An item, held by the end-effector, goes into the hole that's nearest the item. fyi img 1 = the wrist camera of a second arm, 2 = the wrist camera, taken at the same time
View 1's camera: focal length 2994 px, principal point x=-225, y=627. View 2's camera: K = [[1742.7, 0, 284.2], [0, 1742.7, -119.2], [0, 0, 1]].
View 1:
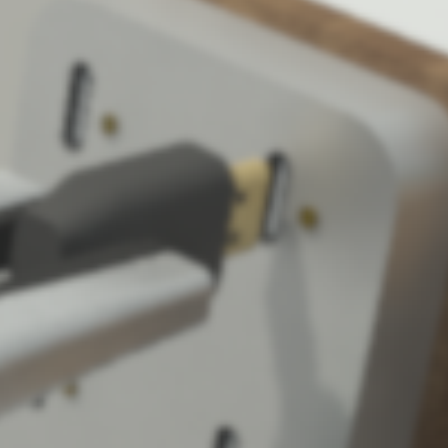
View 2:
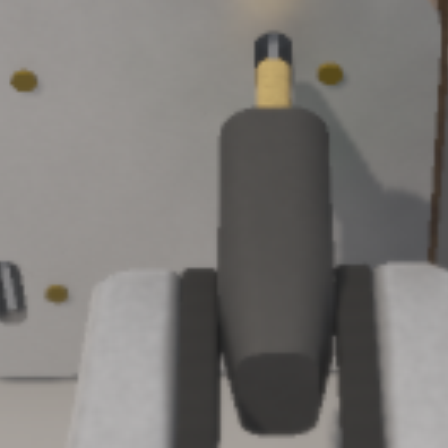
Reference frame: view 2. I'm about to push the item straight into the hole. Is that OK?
Yes. It's lined up and straight, so push it straight in.
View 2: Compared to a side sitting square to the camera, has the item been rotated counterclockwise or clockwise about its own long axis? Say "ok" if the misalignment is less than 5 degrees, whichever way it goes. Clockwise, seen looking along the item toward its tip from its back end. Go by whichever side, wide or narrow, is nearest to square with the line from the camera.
ok
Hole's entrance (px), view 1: x=271, y=199
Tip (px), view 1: x=253, y=204
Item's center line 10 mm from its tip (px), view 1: x=172, y=228
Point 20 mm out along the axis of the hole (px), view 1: x=109, y=247
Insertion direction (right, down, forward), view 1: [0.76, -0.28, 0.59]
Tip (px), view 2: x=273, y=95
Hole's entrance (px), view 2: x=274, y=73
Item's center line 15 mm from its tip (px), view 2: x=276, y=255
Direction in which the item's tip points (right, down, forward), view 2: [-0.02, -0.64, 0.77]
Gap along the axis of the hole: 2.3 mm
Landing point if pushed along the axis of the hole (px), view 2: x=273, y=73
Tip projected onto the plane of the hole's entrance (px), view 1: x=271, y=199
